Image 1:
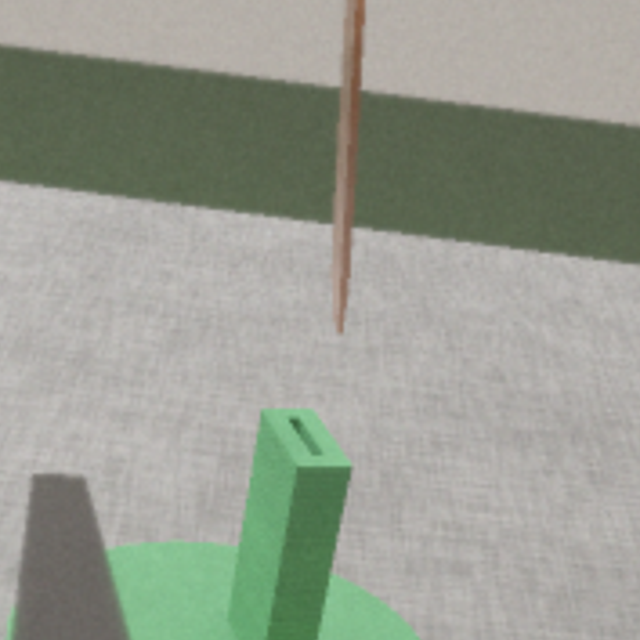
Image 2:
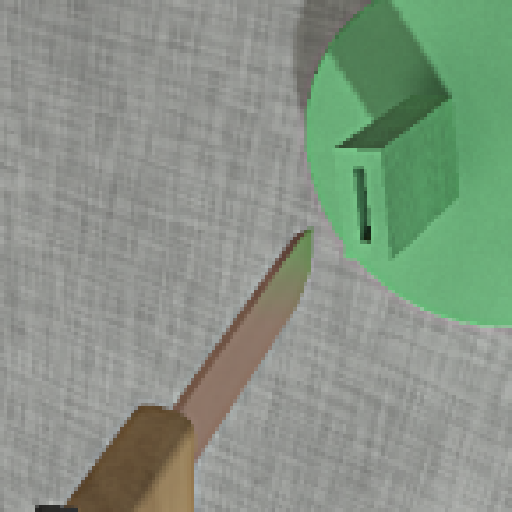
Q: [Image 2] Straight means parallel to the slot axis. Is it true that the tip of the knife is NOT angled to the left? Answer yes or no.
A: no
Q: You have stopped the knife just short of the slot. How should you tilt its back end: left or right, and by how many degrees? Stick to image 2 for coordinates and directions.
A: Left, 7°
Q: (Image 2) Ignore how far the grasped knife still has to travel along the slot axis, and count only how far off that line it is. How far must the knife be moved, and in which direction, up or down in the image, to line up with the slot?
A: 3 mm up
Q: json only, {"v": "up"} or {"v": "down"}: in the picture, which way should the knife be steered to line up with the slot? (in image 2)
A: {"v": "up"}
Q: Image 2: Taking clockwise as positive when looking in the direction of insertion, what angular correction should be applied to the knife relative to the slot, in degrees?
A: -12°
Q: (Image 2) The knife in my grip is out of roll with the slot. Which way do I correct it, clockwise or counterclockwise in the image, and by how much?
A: Counterclockwise, by 12°.
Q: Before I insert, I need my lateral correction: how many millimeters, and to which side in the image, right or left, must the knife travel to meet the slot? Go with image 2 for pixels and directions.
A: 2 mm, right
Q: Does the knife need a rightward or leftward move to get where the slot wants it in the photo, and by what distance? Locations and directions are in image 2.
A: Rightward, 2 mm
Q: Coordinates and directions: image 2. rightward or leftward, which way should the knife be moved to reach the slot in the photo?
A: rightward
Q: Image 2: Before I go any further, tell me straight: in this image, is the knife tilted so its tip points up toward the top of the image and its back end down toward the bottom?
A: Yes
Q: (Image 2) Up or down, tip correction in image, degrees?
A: Down 6°
